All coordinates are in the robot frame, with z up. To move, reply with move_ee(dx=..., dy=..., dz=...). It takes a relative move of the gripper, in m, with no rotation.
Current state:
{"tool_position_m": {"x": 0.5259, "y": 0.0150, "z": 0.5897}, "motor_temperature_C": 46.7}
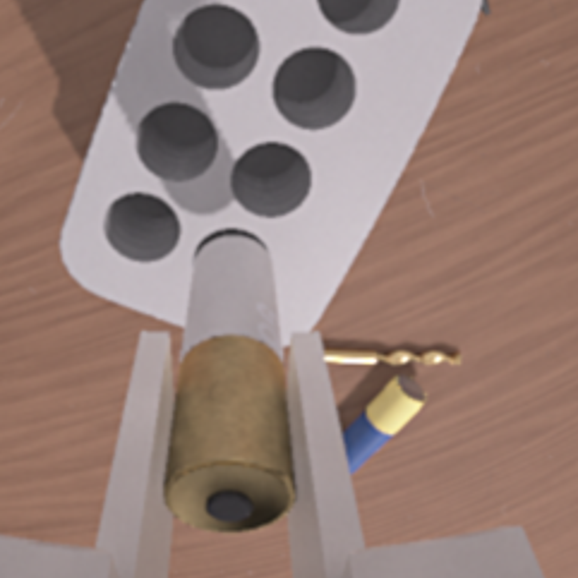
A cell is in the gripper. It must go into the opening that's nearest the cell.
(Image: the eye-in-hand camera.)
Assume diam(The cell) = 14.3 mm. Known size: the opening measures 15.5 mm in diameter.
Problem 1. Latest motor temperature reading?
46.7 C
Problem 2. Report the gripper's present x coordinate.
0.5259 m
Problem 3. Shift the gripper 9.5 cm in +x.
move_ee(dx=0.0950, dy=0.0000, dz=0.0000)
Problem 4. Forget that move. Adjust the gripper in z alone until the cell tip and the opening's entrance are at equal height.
move_ee(dx=0.0000, dy=0.0000, dz=-0.0120)
